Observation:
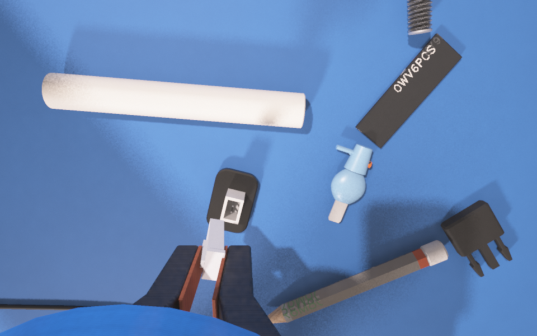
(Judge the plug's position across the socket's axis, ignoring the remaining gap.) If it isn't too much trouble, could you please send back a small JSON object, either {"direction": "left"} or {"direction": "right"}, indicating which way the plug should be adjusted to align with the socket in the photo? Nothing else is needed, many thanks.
{"direction": "right"}
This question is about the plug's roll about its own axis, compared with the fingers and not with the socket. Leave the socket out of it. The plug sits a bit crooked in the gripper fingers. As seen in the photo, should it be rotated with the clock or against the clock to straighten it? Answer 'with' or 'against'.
against
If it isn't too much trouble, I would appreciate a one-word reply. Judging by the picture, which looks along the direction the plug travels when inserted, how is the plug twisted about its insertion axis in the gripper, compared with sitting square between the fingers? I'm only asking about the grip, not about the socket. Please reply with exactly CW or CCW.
CW
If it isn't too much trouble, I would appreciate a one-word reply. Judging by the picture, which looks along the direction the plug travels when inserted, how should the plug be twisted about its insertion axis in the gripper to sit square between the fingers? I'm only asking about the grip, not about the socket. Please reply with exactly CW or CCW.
CCW
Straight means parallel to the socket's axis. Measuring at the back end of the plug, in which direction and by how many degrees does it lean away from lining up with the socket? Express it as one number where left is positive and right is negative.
-7°
